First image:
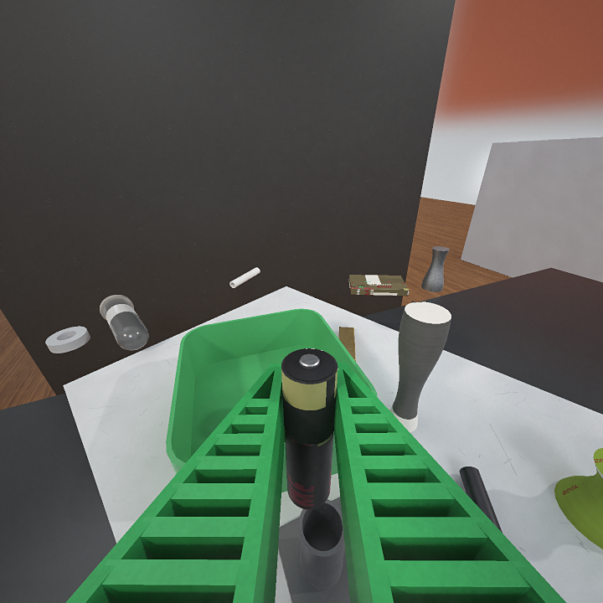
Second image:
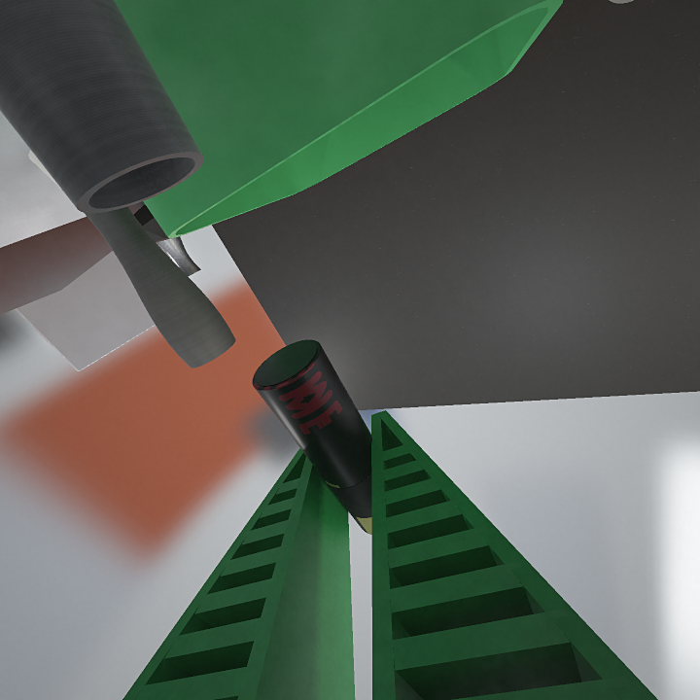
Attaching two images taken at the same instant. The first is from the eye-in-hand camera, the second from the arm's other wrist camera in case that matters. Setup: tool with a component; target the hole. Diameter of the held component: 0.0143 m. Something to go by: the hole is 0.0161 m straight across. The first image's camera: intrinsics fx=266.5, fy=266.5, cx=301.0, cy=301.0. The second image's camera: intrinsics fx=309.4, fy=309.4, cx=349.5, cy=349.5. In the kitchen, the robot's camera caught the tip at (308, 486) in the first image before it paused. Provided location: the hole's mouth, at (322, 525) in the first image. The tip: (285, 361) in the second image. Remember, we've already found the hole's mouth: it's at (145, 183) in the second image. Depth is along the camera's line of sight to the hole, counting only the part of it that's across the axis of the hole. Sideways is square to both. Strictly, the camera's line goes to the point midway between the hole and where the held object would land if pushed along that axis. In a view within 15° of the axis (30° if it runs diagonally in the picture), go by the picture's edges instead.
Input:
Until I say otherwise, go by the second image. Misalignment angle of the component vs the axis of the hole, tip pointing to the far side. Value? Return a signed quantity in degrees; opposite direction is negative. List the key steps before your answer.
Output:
If it were straight, the component would be seen about 111° from end-on
It's seen about 114° from end-on
Its back end leans 114 - 111 = 3° to the far side, so its tip points to the near side
Final answer: -3

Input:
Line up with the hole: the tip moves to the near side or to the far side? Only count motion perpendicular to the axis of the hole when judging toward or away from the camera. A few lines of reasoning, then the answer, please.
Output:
The second image: tip at (285, 361), hole at (145, 183)
The first image: tip at (308, 486), hole at (322, 525)
Let g be the gap along the axis, d the offset away from the second image's camera, and s the offset to the right in the second image
s ≈ 3.2 mm
In the second image it looks 32.1 mm out along the axis: 0.97 g + 0.22 d - 0.01 s = 32.1
In the first image it looks 9.5 mm out along the axis: 0.37 g + 0.86 d + 0.34 s = 9.5
Solving: g = 34.2 mm, d = -5.0 mm
Final answer: far side

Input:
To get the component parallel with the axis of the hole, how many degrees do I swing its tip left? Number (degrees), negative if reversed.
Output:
-1

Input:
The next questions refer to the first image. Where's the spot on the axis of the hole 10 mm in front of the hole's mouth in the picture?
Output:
(322, 512)

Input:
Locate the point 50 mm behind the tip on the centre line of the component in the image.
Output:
(309, 363)

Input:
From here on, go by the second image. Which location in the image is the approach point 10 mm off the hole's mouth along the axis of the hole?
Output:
(187, 247)

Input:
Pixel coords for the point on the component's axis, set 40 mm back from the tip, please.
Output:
(367, 485)

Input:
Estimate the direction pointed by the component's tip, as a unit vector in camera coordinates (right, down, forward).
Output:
[-0.40, -0.78, -0.48]

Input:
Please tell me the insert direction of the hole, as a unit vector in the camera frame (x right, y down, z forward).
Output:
[-0.42, -0.81, -0.42]

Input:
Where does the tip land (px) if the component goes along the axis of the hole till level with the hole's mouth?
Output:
(161, 166)

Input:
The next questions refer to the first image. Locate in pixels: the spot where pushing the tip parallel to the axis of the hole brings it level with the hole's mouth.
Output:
(309, 534)
